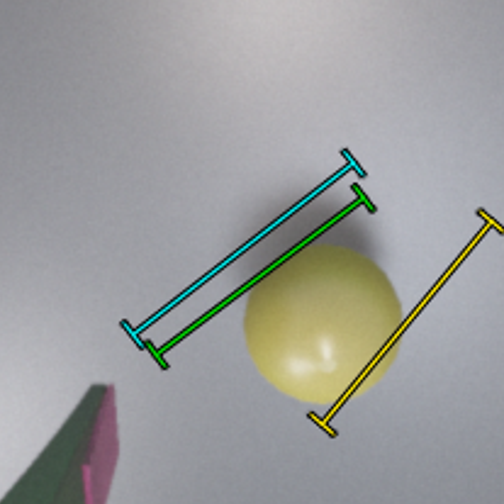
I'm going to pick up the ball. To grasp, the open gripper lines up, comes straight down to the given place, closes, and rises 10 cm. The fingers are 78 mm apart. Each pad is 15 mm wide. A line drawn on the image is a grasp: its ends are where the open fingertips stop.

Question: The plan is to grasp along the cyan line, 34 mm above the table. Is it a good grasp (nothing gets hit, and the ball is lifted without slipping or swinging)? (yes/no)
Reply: no
